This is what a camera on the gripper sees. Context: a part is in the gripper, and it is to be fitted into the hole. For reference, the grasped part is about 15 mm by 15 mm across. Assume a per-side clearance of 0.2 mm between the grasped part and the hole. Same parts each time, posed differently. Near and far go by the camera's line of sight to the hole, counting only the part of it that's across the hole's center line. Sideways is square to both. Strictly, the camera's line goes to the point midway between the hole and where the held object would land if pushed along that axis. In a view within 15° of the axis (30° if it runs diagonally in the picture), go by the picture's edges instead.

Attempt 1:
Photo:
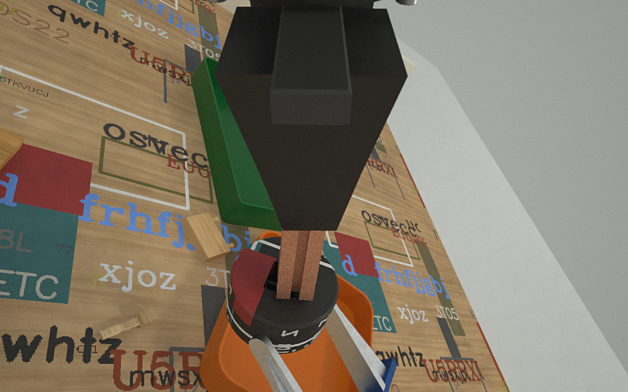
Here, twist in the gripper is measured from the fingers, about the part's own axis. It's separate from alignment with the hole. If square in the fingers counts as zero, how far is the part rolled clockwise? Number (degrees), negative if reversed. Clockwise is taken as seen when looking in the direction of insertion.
0

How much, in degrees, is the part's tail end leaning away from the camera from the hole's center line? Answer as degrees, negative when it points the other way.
+2

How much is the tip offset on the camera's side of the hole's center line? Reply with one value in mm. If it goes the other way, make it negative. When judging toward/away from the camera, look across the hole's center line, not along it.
+3

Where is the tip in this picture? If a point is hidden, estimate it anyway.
(294, 285)

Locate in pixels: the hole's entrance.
(285, 279)

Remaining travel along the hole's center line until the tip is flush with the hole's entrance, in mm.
3 mm

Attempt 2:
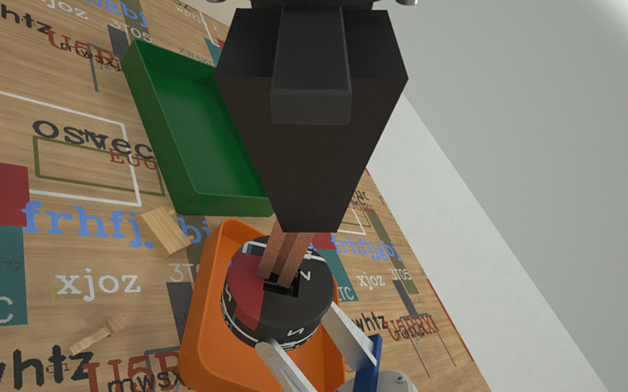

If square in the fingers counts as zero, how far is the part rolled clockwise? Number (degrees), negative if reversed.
+16

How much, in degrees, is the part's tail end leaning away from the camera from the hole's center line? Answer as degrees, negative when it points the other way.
-3

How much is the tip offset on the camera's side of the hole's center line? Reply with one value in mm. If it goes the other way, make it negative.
-3

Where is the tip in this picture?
(278, 267)

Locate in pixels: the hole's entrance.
(282, 279)

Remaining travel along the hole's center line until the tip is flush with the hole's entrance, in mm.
3 mm

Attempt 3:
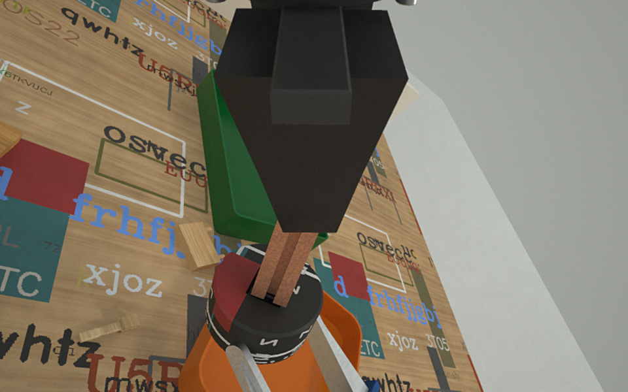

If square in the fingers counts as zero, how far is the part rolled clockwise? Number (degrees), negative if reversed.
+13

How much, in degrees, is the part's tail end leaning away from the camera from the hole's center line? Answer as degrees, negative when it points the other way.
+6

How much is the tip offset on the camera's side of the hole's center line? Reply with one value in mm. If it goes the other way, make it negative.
+2

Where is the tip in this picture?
(272, 287)

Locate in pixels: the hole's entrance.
(269, 287)

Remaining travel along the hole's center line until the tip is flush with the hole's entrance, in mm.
3 mm

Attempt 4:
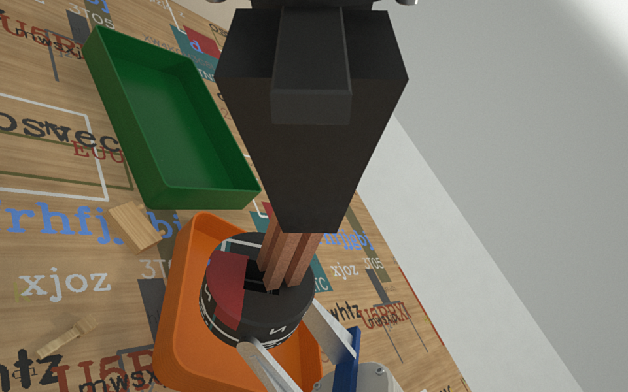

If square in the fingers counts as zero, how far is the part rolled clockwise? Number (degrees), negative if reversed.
-22

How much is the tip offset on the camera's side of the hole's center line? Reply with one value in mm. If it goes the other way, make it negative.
-4

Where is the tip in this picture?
(277, 272)

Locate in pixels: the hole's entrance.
(262, 276)

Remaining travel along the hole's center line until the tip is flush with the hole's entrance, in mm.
2 mm

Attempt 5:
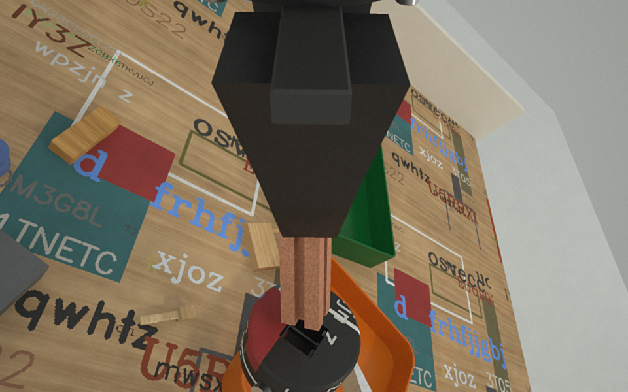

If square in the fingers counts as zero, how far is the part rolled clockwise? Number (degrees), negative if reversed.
+18

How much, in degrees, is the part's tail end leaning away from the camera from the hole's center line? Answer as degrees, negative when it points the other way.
+18

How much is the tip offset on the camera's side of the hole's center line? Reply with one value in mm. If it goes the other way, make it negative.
0

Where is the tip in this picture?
(306, 315)

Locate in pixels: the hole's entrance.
(304, 332)

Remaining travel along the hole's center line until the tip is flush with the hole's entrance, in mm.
11 mm

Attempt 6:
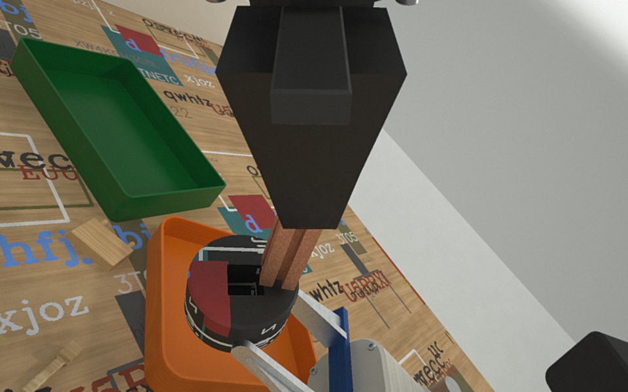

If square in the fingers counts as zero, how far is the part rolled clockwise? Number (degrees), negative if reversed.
0

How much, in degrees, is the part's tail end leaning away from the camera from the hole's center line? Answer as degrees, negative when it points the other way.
0

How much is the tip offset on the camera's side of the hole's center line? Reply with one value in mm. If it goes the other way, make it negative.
-5

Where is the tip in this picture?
(277, 272)

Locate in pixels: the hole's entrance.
(245, 279)

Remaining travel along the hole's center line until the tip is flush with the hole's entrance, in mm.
5 mm
